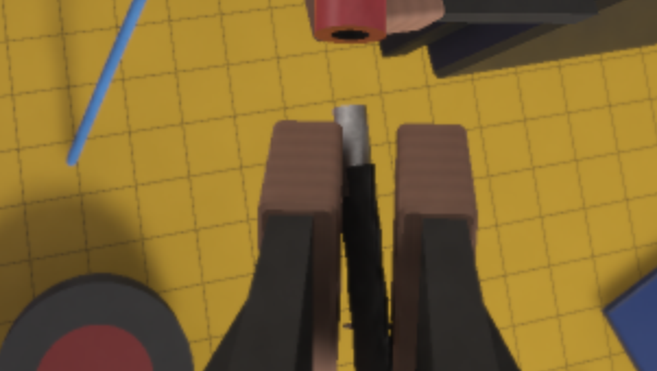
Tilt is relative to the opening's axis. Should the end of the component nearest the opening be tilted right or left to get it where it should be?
right
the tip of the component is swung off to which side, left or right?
left
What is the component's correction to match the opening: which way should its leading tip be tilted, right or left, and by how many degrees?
Right, 6 degrees
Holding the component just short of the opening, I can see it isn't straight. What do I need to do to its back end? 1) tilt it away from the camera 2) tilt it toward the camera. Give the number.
2
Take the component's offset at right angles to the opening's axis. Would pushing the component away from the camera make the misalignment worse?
Yes
